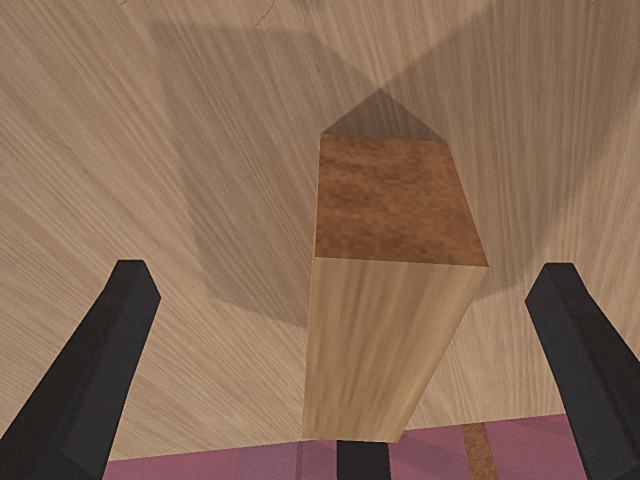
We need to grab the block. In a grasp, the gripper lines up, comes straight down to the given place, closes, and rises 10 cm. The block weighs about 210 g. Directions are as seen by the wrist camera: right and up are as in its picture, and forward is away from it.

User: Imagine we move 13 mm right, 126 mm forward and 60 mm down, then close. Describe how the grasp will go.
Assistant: It's held firmly, and lifts cleanly.

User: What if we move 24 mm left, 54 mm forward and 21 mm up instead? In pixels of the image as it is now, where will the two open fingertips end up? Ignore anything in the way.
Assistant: (146, 208) and (392, 209)

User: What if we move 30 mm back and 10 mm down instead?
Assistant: (84, 353) and (626, 360)
